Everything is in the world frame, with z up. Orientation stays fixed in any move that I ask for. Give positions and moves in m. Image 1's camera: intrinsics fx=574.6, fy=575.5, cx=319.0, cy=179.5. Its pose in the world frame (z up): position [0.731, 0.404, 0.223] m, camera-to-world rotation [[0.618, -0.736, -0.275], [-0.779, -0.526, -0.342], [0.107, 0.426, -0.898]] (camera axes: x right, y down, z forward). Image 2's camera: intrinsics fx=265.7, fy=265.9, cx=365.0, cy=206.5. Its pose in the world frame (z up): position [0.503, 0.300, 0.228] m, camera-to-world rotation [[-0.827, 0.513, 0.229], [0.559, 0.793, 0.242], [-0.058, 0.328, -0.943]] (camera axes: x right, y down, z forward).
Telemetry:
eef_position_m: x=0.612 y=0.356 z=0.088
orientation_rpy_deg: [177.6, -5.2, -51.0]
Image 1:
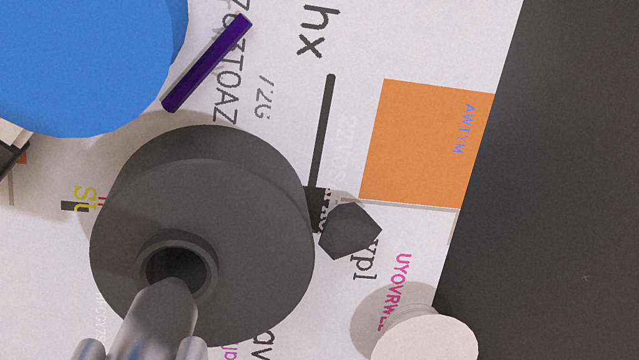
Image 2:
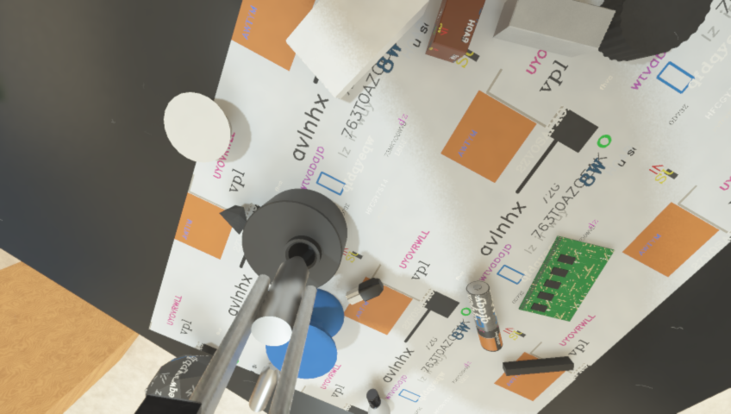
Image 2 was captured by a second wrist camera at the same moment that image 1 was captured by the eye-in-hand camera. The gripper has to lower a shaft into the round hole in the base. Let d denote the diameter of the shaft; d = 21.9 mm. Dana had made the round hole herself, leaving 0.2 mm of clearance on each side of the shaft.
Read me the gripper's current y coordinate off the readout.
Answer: 0.356 m
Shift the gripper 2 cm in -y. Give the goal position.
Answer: x=0.612 y=0.336 z=0.088
